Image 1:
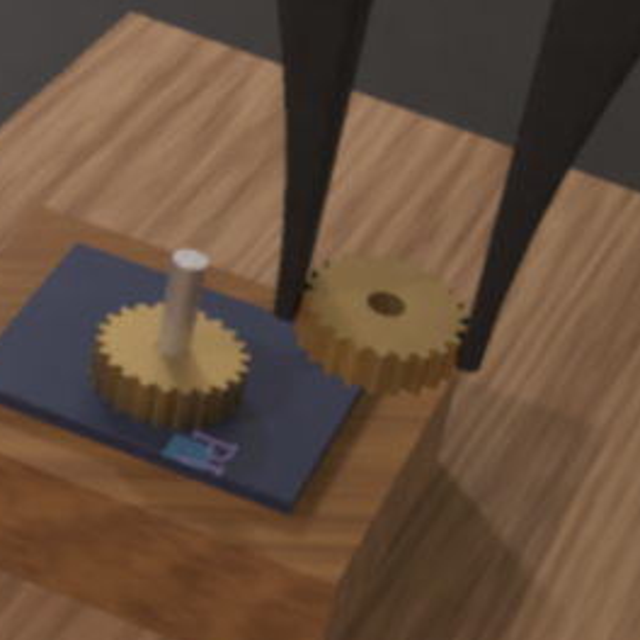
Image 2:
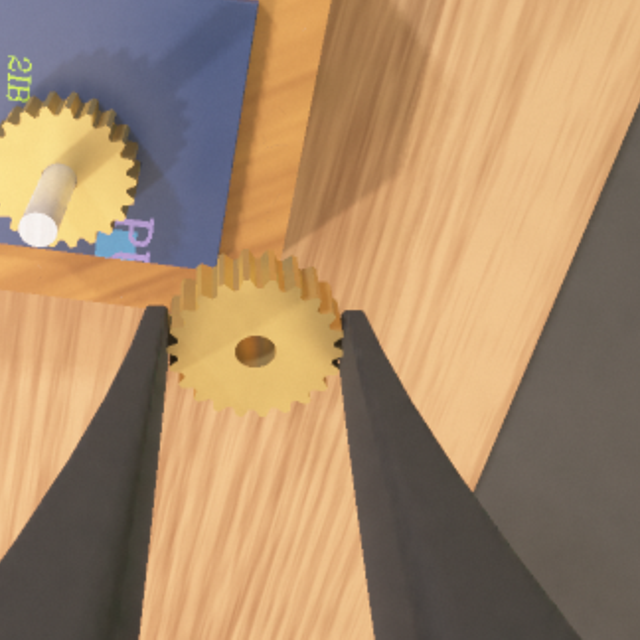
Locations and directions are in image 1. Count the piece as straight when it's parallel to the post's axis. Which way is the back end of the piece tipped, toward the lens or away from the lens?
Toward the lens

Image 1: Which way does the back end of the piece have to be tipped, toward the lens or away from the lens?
Away from the lens

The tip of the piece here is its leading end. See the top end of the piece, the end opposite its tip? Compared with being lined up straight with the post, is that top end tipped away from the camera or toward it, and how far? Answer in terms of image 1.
Toward the camera, 5 degrees.

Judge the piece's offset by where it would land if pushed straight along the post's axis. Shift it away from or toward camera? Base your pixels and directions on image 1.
Away

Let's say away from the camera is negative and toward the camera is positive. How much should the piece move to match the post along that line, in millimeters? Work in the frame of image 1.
-19.9 mm

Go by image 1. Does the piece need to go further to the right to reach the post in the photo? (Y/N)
N

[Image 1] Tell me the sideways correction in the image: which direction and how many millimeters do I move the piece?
Left, 40.0 mm
